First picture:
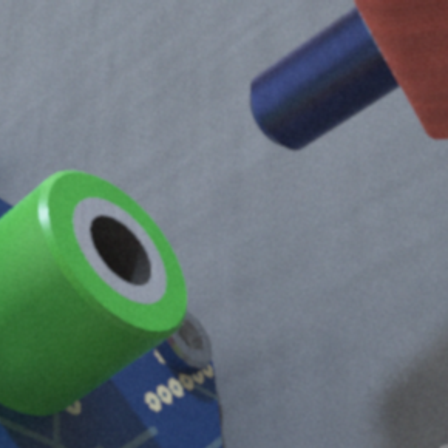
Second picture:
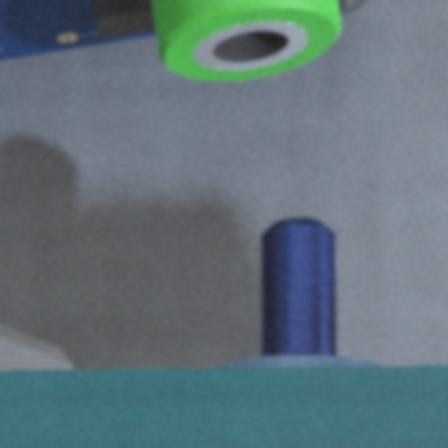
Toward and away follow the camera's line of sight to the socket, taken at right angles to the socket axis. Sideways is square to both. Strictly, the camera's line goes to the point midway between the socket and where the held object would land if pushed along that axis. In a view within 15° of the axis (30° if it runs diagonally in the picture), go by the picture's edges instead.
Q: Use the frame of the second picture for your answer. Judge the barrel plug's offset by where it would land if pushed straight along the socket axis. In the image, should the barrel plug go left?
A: Yes
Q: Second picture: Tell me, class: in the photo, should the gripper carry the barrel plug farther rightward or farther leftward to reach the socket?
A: It should carry it farther leftward.
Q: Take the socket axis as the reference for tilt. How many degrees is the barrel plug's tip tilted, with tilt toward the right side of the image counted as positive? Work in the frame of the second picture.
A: 8°
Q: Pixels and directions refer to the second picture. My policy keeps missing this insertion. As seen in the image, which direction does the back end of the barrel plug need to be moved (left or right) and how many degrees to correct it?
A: Right, 8 degrees
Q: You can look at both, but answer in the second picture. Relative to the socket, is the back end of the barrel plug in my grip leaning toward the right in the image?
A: No
